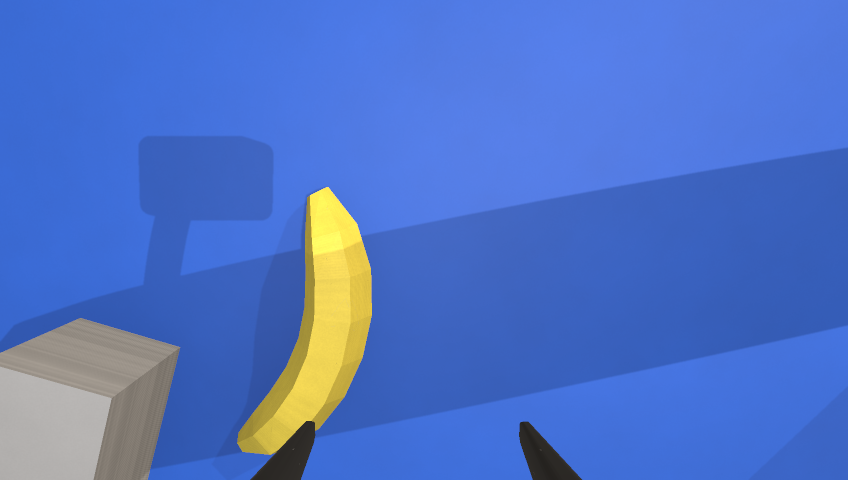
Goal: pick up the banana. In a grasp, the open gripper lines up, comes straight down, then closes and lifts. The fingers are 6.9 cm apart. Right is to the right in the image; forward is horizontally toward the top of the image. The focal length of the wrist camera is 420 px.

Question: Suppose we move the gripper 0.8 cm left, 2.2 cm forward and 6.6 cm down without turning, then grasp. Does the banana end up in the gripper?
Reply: No
